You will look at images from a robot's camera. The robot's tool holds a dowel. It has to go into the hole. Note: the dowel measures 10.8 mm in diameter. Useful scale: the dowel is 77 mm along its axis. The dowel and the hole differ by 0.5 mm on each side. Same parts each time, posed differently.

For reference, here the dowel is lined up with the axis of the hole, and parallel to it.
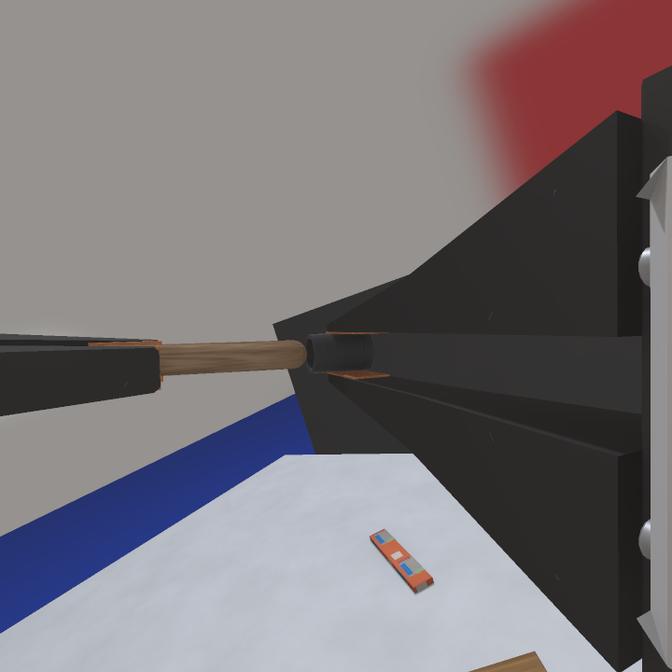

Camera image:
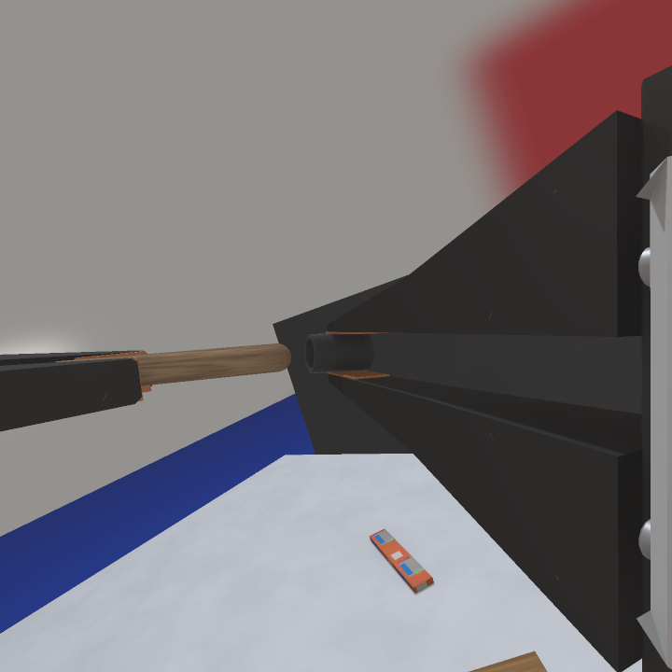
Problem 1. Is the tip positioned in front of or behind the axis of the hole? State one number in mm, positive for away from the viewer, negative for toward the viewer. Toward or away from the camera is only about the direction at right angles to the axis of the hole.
2

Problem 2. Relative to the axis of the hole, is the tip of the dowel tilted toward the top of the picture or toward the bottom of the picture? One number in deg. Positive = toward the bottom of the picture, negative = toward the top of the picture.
-3
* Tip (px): [290, 356]
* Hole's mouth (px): [309, 353]

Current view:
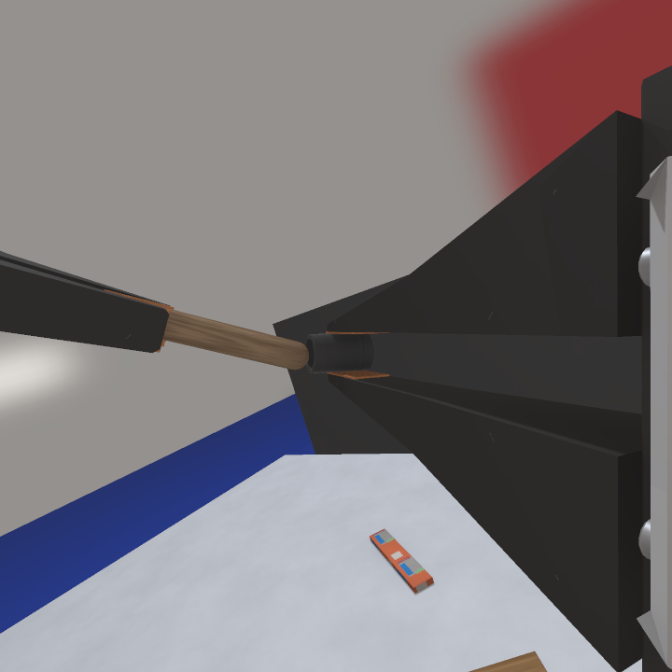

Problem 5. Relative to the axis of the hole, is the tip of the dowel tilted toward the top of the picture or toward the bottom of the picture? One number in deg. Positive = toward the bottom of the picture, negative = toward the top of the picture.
16
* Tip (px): [308, 358]
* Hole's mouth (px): [309, 353]

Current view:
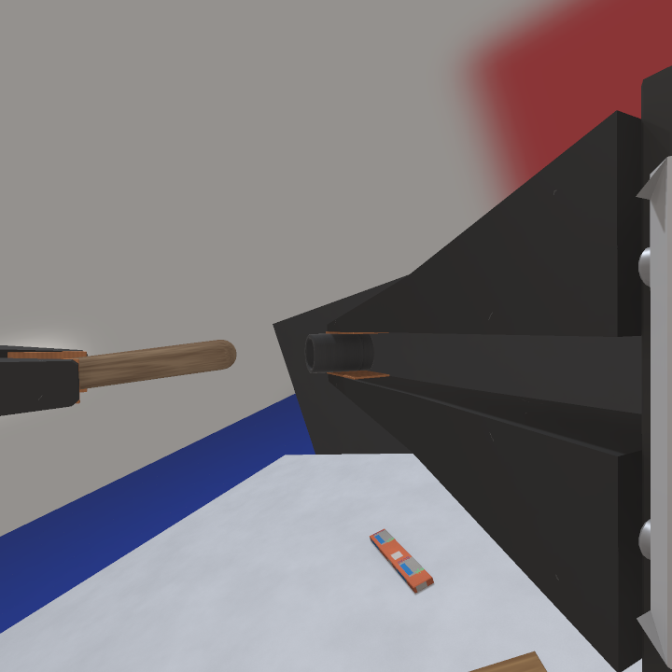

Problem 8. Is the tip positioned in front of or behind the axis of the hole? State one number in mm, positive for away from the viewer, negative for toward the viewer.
0

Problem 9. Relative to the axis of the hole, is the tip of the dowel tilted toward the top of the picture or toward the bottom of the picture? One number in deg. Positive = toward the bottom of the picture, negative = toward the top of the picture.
-5
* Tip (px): [236, 352]
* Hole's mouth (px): [309, 353]

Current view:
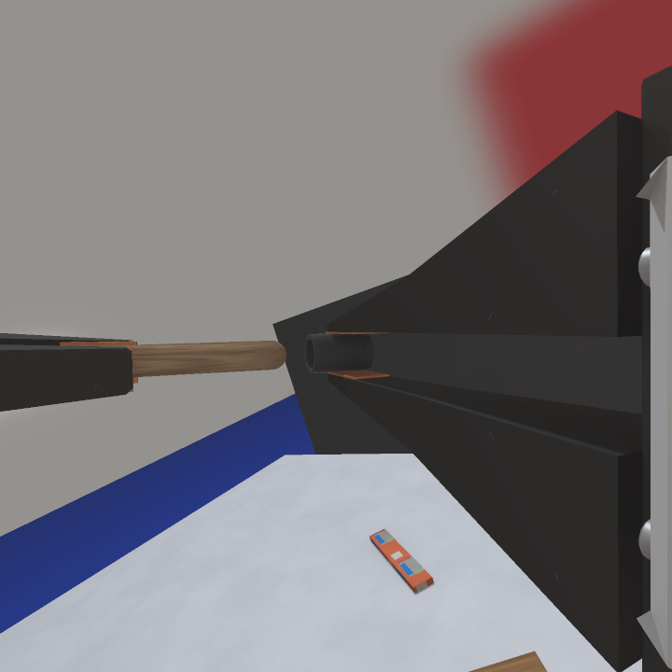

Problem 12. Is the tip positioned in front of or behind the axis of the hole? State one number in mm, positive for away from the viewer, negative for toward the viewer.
0

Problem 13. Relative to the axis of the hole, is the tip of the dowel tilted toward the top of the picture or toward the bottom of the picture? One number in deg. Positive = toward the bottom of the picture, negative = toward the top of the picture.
0
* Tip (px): [285, 354]
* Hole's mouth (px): [309, 353]

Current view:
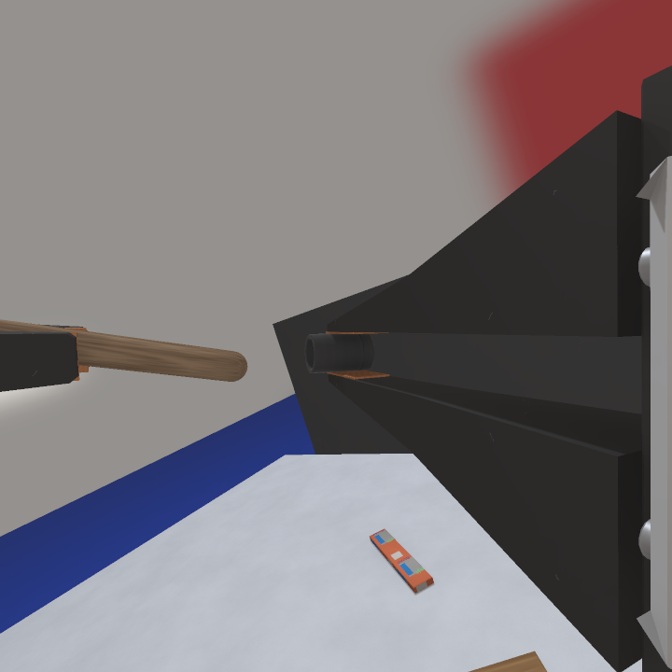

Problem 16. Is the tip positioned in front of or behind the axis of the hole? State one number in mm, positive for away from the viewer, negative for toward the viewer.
-3

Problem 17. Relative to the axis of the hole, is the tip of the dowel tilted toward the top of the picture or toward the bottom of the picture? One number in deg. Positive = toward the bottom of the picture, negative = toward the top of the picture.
10
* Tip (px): [246, 368]
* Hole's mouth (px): [309, 353]

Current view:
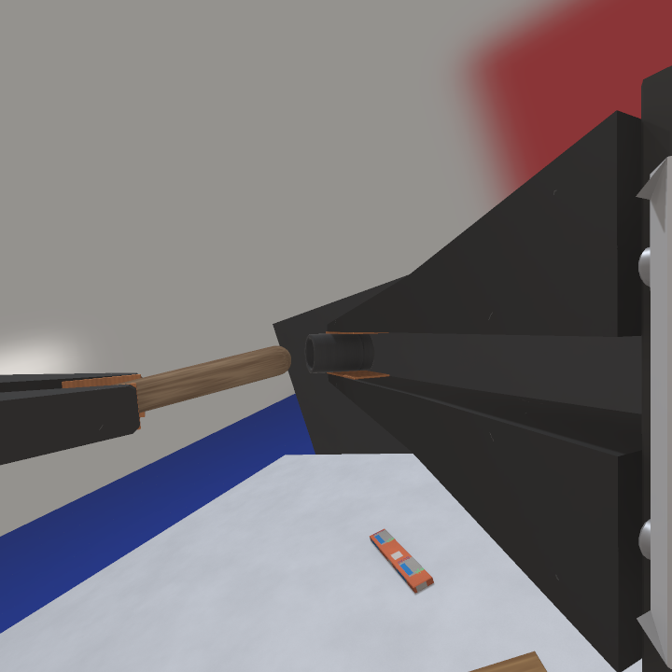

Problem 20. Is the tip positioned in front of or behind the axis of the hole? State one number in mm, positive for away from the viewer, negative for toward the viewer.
-5

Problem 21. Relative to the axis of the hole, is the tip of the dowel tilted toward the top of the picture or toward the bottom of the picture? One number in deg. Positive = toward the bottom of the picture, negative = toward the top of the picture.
-12
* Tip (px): [290, 356]
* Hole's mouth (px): [309, 353]

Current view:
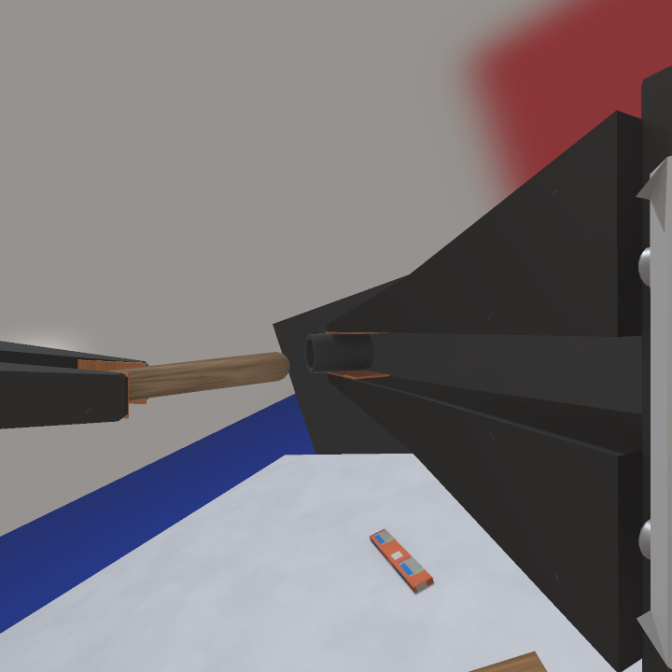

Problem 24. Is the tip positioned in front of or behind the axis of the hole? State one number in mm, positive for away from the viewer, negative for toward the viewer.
-1

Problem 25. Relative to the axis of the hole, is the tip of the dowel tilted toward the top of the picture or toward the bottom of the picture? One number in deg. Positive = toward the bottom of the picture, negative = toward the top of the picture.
-4
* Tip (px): [289, 364]
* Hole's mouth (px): [309, 353]
